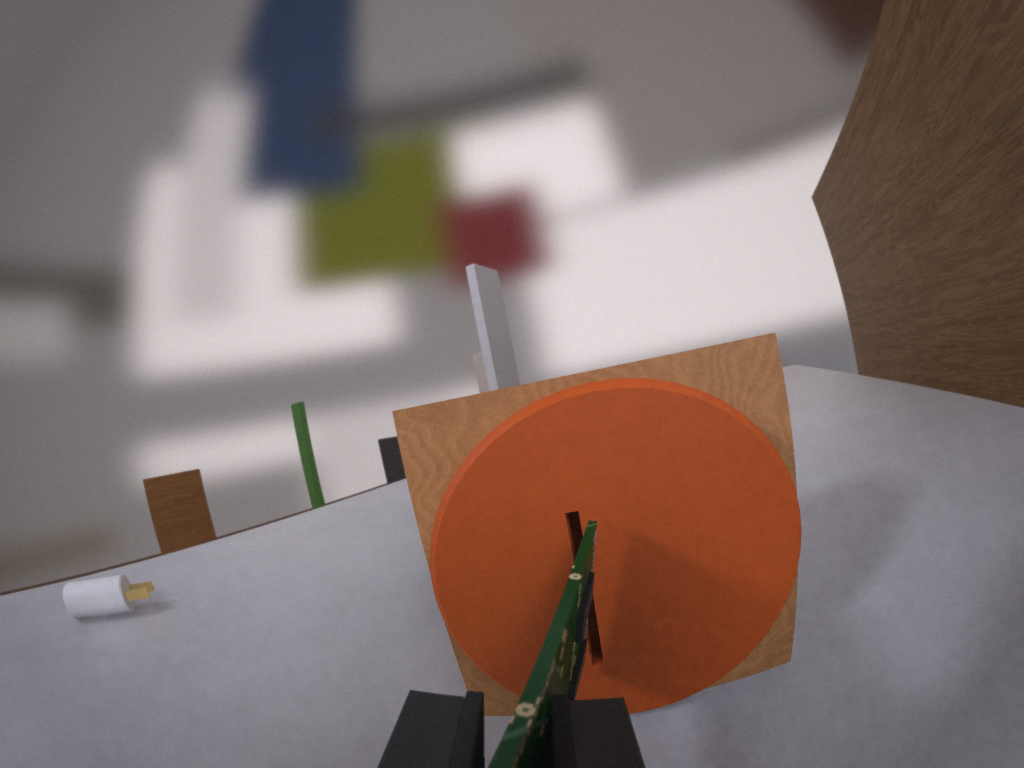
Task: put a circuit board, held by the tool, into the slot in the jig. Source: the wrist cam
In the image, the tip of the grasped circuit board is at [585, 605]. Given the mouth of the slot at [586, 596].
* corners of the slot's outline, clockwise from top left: [565, 513], [578, 510], [603, 663], [592, 665]
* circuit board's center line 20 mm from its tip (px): [567, 669]
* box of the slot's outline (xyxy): [565, 510, 603, 665]
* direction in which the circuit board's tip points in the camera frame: [0.29, -0.03, 0.96]
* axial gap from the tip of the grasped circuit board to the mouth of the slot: 3.6 mm
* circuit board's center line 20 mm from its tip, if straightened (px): [586, 667]
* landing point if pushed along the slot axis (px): [585, 596]

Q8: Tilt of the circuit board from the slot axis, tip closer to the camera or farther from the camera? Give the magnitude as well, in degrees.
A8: 1° closer

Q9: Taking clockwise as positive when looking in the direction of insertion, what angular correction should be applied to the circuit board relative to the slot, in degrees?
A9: -13°

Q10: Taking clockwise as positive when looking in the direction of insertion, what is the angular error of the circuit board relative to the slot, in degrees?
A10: 13°
